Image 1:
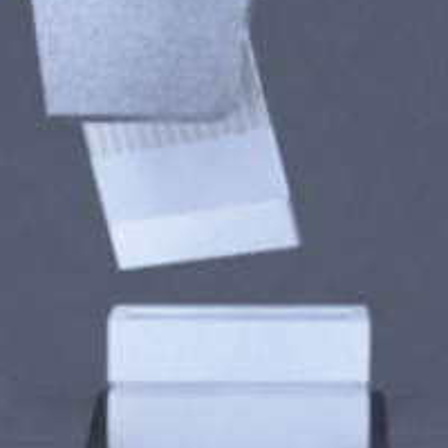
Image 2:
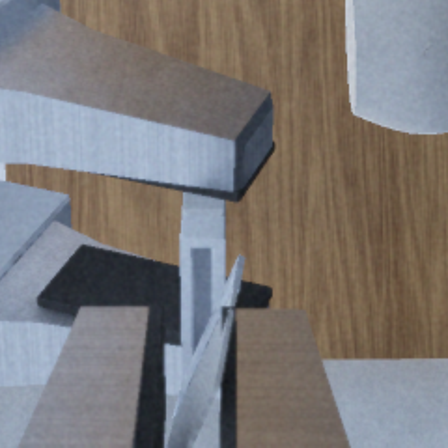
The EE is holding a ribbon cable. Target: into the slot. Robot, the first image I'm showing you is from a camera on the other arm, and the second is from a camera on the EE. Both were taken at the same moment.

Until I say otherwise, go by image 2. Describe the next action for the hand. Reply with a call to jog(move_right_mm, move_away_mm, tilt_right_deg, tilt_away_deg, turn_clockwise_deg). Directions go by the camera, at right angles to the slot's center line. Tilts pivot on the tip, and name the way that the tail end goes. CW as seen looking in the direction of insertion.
jog(-1.3, 2.7, 5, 14, -22)

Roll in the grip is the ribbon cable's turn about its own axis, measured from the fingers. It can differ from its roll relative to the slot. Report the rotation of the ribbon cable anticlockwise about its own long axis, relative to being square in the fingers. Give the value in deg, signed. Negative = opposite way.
-23
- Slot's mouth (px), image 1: (239, 313)
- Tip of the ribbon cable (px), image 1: (208, 256)
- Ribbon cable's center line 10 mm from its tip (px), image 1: (179, 142)
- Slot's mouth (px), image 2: (202, 313)
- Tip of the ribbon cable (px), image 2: (213, 319)
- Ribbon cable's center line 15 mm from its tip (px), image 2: (200, 376)
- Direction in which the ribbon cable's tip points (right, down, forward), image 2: [0.11, -0.14, 0.98]
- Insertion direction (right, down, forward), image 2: [0.04, -0.38, 0.93]
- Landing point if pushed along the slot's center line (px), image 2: (214, 295)
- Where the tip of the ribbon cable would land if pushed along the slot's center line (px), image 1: (208, 309)

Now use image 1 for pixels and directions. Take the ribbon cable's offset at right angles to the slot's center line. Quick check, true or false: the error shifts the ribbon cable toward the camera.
False
